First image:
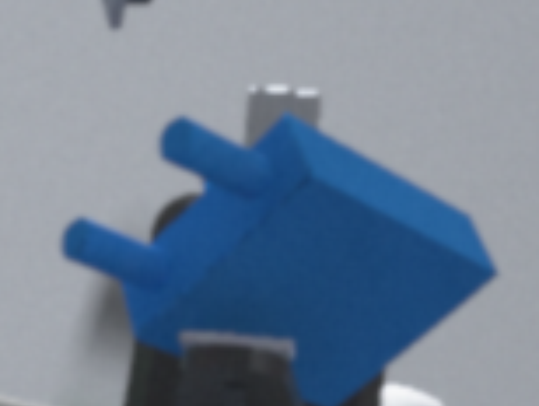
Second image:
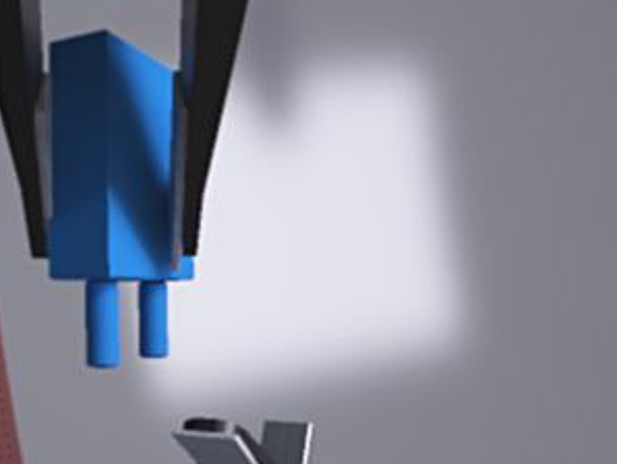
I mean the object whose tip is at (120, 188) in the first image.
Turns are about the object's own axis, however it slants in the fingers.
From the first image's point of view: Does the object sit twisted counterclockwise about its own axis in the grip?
yes
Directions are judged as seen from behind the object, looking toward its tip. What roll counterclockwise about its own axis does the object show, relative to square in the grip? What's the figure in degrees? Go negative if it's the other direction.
-29
